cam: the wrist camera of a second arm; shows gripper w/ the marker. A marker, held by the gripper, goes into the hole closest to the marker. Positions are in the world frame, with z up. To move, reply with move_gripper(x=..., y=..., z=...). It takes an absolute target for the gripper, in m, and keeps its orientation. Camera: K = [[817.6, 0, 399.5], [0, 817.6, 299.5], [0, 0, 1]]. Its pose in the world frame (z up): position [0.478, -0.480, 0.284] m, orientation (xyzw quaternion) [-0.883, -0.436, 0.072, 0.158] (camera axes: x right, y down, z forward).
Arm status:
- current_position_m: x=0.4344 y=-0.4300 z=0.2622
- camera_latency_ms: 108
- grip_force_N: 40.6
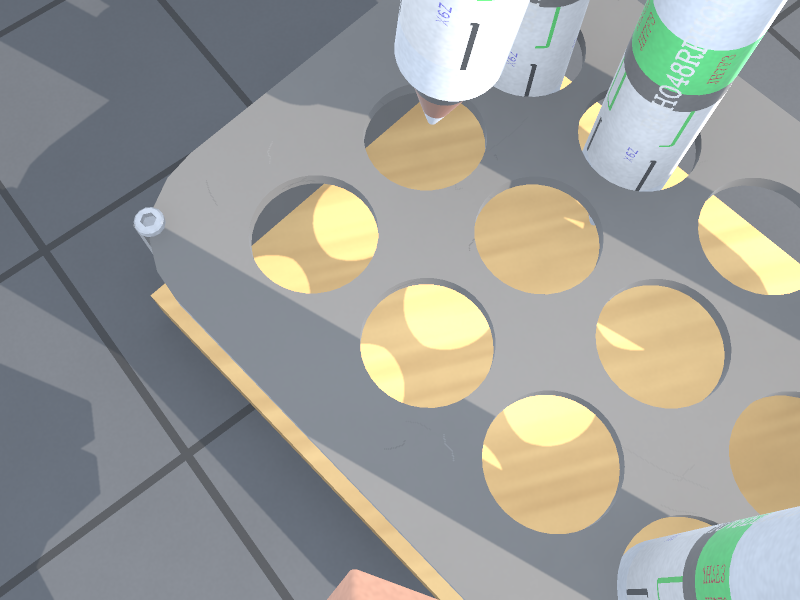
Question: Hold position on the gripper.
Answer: move_gripper(x=0.4344, y=-0.4300, z=0.2622)
